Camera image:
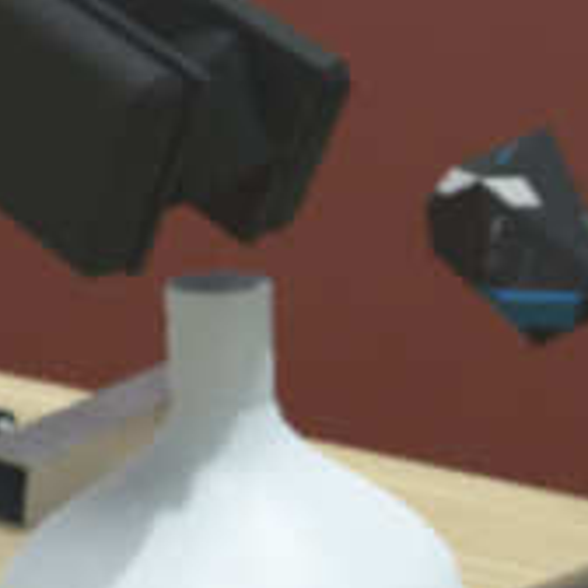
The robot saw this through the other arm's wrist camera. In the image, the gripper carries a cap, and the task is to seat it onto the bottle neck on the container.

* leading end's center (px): [197, 172]
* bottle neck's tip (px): [218, 281]
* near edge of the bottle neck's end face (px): [218, 292]
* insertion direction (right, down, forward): [0.03, 0.96, 0.28]
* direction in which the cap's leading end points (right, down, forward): [0.34, 0.82, 0.46]
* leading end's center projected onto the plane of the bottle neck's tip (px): [202, 294]
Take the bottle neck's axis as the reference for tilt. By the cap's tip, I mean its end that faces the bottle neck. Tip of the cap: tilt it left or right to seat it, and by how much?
Left by 19°
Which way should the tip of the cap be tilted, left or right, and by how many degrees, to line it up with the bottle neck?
Left, 19 degrees
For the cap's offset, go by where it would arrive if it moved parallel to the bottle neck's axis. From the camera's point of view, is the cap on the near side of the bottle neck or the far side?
The near side.
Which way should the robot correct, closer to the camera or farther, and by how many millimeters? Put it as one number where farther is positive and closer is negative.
+6 mm
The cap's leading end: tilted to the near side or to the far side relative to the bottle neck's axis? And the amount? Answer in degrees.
far side, 12 deg
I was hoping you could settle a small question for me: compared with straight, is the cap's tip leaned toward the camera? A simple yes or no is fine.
No
